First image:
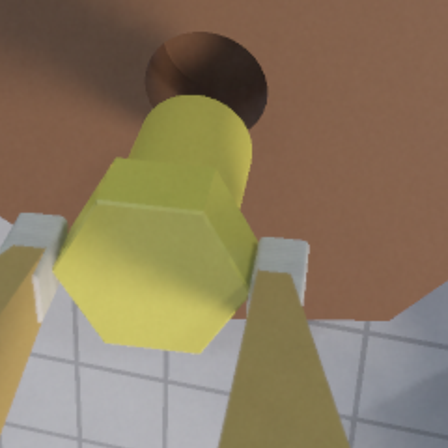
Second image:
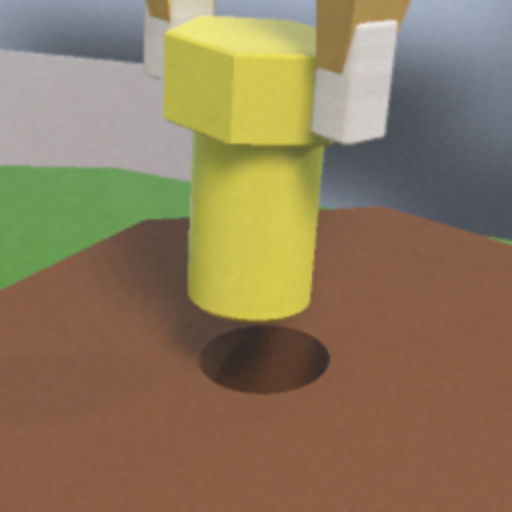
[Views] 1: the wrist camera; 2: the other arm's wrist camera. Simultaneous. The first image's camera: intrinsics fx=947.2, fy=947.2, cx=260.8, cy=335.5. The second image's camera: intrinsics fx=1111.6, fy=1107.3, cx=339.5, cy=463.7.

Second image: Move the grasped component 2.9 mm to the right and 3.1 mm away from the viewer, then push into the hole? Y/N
No. Swing the grasped component's back end 5.1° to the left and 4.9° toward the viewer, pivoting on its tip. Then make that move, and slide it straight in.
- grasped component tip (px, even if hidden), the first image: (196, 145)
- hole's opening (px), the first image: (206, 89)
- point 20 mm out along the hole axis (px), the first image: (192, 139)
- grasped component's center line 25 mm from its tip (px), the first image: (176, 204)
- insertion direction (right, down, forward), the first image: [0.11, -0.72, 0.69]
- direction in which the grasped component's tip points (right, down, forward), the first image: [0.11, -0.63, 0.77]
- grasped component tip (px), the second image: (248, 300)
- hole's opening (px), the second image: (264, 358)
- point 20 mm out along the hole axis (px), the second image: (262, 274)
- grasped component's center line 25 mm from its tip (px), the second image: (256, 180)
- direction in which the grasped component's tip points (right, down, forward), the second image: [-0.10, 0.85, 0.52]
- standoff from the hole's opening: 15.8 mm
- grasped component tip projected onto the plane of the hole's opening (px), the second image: (251, 366)
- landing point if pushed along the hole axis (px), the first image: (207, 105)
